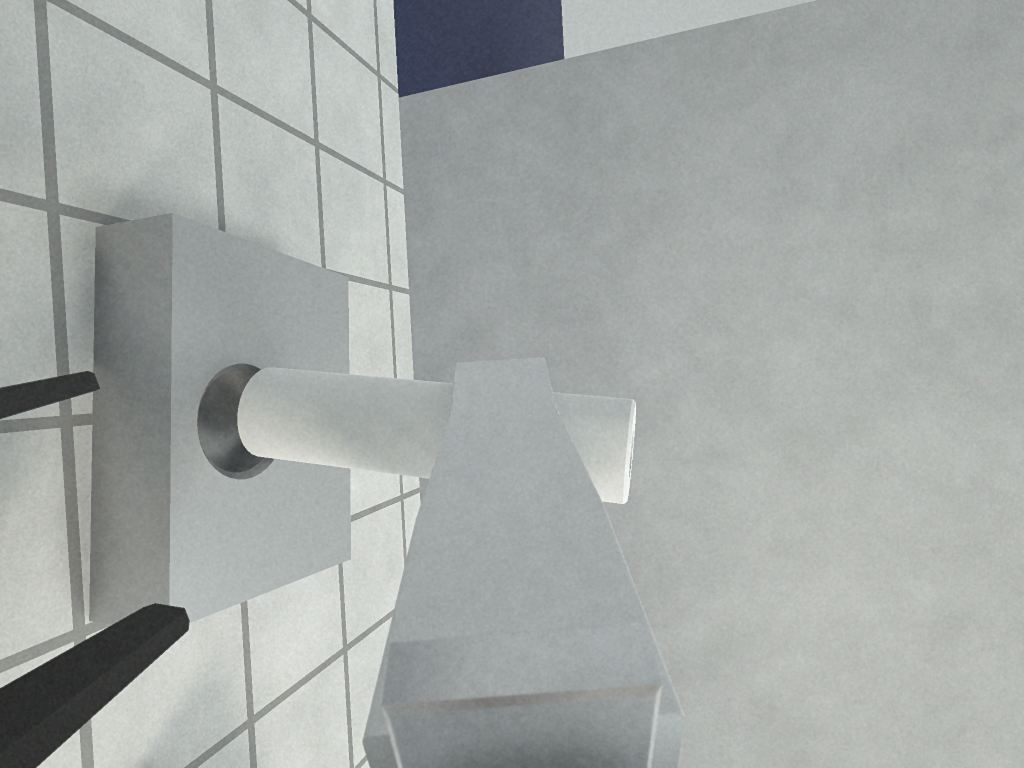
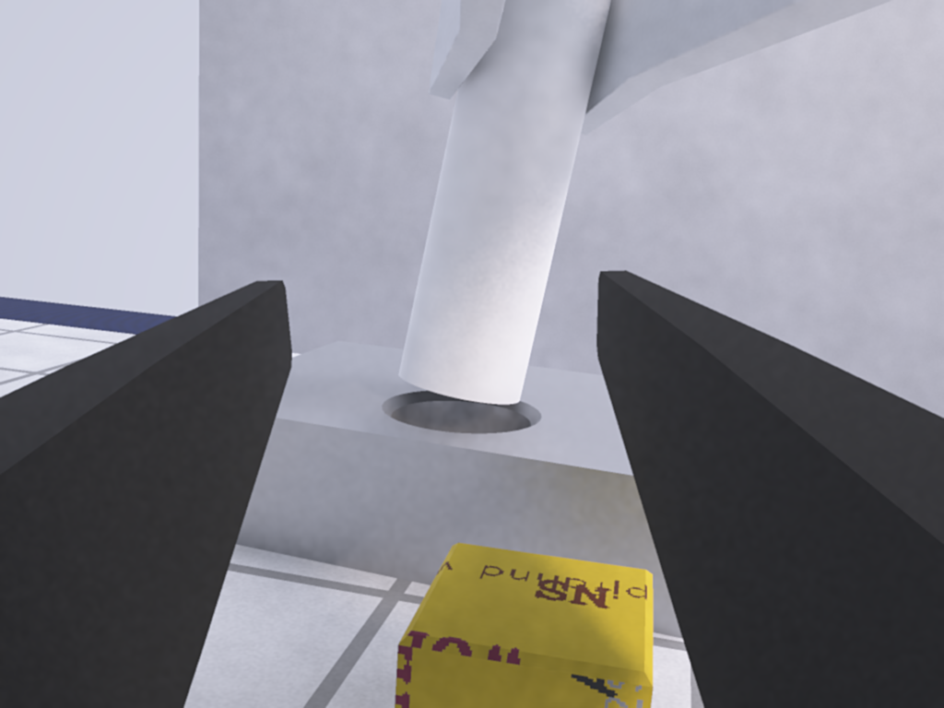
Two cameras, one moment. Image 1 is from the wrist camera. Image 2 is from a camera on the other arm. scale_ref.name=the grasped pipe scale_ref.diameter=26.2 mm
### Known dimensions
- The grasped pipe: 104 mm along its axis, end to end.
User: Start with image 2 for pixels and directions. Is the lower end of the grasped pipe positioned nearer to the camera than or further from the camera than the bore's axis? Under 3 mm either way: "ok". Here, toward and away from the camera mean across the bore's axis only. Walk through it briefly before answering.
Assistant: Image 2: leading end at [459, 386], bore at [461, 409]
Image 1: leading end at [268, 411], bore at [245, 421]
Let g be the gap along the axis, d the offset away from image 2's camera, and s the offset to the right in image 2
s ≈ -0.8 mm
In image 2 it looks 4.9 mm out along the axis: 0.96 g + 0.26 d = 4.9
In image 1 it looks 6.2 mm out along the axis: 0.72 g + 0.66 d + 0.2 s = 6.2
Solving: g = 3.5 mm, d = 5.8 mm
Answer: further
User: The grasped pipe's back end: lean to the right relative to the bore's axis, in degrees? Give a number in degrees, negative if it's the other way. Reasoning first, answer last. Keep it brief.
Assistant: Leading end at [459, 386]
50 mm back along its center line: [510, 150]
If it were straight, that would be at [474, 144]
The difference has a component of 36.5 px to the right
At about 4.94 px/mm, that's 36.5 / 4.94 = 7.4 mm
Its back end leans asin(7.4 / 50) = 9° that way, so its leading end points to the left
Answer: 9
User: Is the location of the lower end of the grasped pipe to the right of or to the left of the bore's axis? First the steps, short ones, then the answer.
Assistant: Leading end at [459, 386], bore at [461, 409]
Gap along the axis ≈ 3.5 mm
Pushed straight in, it lands at [458, 402]
Its miss has a component of 4.0 px to the left
Scale that way ≈ 4.77 px/mm
Offset = 4.0 / 4.77 = 0.8 mm
Answer: left
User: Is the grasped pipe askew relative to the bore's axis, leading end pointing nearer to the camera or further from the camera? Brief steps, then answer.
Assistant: If it were straight, the grasped pipe would be seen about 76° from end-on
It's seen about 80° from end-on
Its back end leans 80 - 76 = 4° further from the camera, so its leading end points nearer to the camera
Answer: nearer
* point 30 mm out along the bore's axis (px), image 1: [333, 418]
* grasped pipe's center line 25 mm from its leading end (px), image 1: [345, 420]
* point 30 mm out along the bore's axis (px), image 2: [471, 264]
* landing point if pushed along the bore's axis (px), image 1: [258, 412]
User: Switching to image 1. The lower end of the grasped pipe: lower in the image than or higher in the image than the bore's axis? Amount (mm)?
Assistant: 2.4 mm higher
